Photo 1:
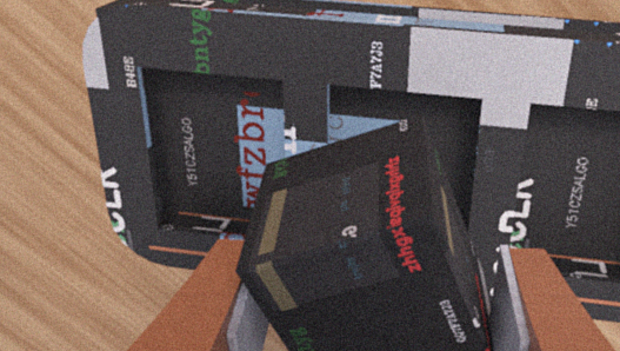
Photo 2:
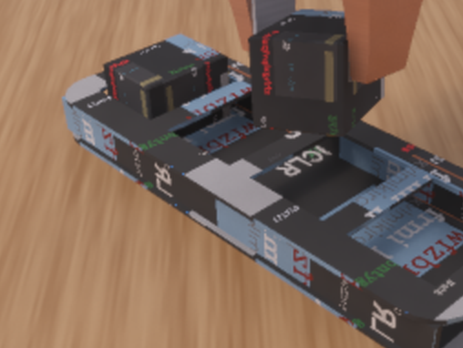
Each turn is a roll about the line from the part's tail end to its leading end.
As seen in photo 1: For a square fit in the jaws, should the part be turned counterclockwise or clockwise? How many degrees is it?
22° clockwise
